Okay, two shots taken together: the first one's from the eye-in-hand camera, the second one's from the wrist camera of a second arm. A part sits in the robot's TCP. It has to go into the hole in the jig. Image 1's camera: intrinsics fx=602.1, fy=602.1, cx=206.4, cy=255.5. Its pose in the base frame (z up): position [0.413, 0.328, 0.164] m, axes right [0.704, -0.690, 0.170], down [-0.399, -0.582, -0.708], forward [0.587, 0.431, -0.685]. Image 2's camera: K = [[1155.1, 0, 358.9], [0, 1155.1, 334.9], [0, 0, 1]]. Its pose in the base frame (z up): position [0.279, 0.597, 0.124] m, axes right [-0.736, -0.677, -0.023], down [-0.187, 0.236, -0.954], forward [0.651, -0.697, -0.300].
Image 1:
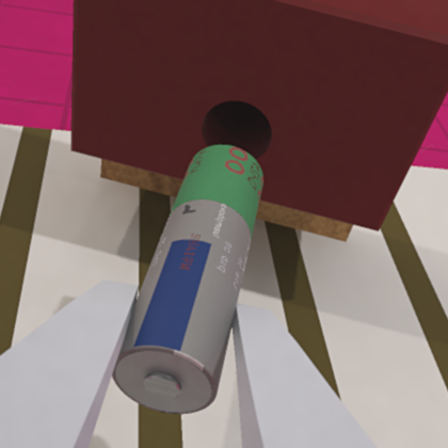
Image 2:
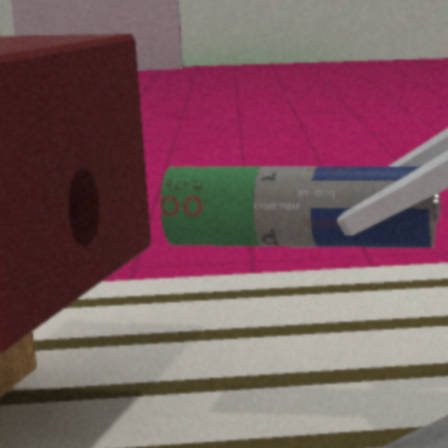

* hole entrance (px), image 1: x=236, y=133
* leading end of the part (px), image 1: x=225, y=177
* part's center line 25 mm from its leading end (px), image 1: x=208, y=234
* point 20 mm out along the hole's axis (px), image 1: x=225, y=169
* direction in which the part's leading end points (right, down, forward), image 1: [0.19, -0.66, 0.73]
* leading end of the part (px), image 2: x=171, y=206
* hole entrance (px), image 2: x=84, y=207
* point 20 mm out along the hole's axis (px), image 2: x=156, y=208
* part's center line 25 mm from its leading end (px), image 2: x=263, y=206
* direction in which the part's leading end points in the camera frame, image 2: [-0.99, -0.02, 0.15]
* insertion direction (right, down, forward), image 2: [-0.99, -0.02, 0.15]
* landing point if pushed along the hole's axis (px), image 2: x=85, y=205
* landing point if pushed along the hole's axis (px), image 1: x=239, y=132
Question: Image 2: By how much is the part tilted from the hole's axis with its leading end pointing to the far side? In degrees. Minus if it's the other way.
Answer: 0
